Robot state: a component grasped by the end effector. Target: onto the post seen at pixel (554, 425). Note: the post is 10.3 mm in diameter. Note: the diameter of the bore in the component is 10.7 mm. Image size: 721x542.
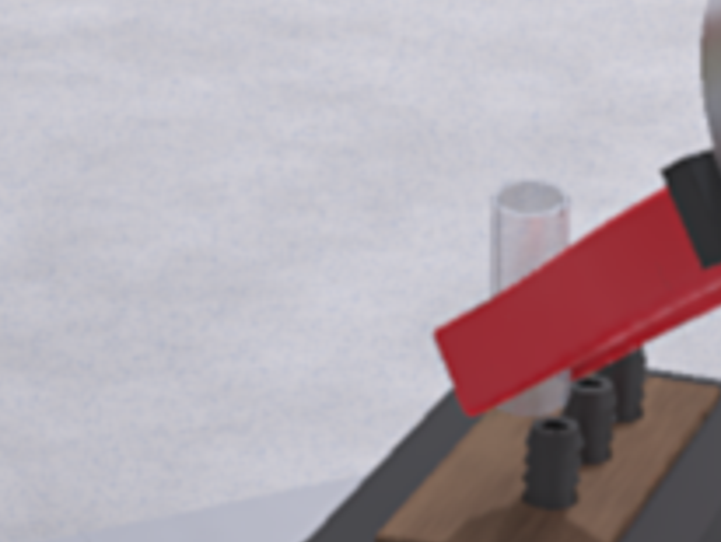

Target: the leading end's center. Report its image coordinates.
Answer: (529, 396)
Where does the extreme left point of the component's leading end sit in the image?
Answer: (490, 395)
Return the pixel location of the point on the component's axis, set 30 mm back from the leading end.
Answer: (530, 243)
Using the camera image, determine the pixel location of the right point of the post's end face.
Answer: (577, 426)
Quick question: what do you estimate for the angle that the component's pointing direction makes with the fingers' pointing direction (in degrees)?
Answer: 49 degrees
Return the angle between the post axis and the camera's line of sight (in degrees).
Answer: 68 degrees
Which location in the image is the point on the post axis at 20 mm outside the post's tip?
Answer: (561, 316)
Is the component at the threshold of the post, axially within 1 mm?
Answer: No
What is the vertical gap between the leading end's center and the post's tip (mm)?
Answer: 8 mm
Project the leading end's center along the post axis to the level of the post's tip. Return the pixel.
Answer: (526, 438)
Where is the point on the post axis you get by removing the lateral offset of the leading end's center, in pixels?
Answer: (557, 383)
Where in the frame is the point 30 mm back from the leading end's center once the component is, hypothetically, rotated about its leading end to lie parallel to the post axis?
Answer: (539, 230)
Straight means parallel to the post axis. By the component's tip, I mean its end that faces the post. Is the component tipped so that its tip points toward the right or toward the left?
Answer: Its tip points toward the right.
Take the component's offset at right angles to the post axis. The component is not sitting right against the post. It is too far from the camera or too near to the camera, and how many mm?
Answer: Too near to the camera, by 6 mm.
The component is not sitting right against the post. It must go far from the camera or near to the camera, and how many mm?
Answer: Far from the camera, by 6 mm.
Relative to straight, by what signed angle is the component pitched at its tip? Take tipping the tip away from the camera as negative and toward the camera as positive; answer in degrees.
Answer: -11°
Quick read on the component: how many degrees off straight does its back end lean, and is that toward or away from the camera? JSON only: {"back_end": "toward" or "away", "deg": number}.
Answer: {"back_end": "toward", "deg": 11}
